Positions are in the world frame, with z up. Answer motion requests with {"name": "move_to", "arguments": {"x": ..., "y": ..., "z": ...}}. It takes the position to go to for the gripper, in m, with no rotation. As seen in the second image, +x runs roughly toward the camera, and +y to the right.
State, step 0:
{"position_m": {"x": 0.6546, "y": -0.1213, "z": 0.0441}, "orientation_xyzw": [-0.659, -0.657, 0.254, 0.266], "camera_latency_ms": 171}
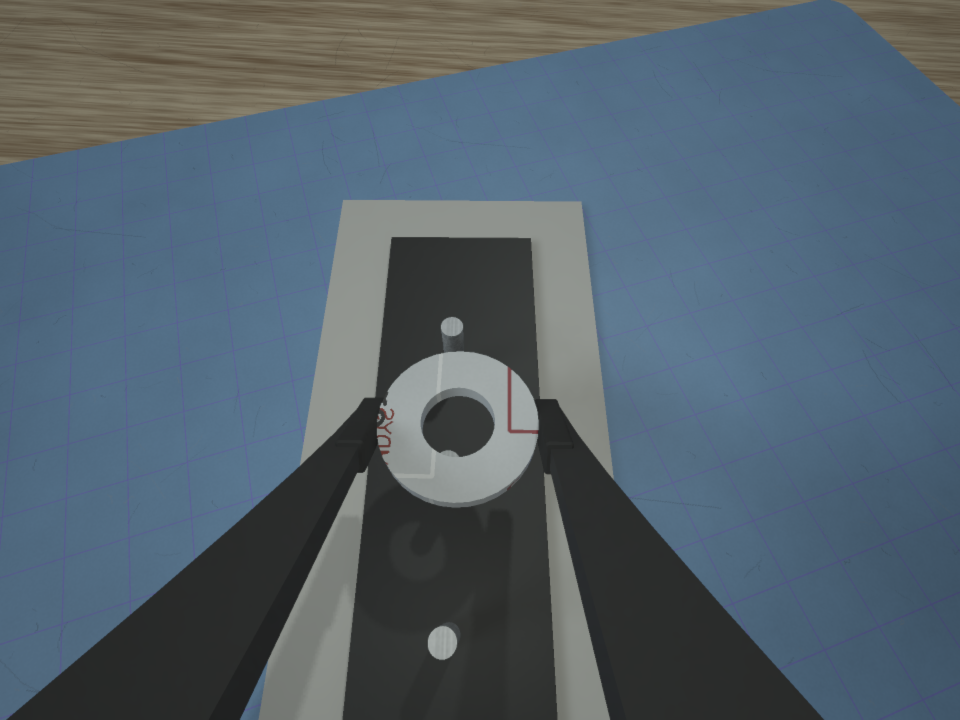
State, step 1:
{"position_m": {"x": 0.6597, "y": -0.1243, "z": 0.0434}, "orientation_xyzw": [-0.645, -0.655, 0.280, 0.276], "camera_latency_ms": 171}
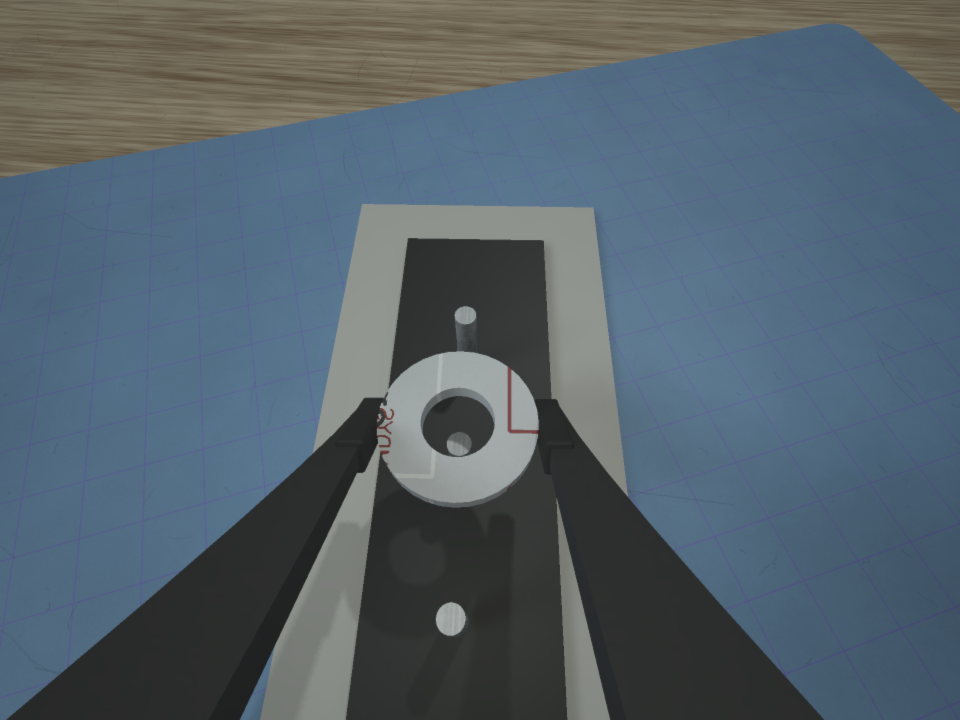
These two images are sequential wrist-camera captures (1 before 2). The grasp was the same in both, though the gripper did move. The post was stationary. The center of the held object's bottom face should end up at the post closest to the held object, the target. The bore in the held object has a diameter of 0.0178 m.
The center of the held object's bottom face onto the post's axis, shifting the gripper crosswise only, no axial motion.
{"name": "move_to", "arguments": {"x": 0.6599, "y": -0.1246, "z": 0.0434}}

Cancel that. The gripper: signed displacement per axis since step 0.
{"x": 0.0051, "y": -0.0030, "z": -0.0007}
